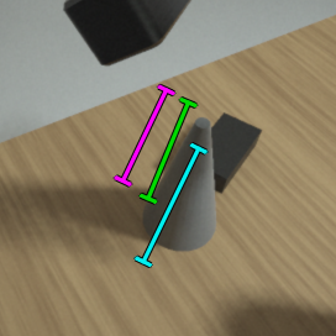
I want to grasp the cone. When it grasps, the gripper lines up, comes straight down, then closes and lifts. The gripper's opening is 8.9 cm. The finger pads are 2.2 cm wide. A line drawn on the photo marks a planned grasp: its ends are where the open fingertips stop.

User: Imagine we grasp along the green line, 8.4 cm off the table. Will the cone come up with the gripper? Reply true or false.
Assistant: false
